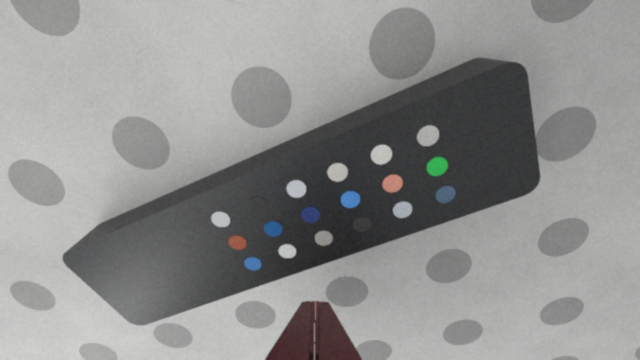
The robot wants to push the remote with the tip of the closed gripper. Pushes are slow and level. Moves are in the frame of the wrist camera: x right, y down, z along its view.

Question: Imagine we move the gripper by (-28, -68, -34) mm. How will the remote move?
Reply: It slides, and turns clockwise by about 30° (seen from above).

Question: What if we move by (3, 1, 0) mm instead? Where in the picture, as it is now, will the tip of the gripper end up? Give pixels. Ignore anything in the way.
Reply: (322, 306)

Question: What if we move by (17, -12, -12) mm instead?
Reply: (352, 288)
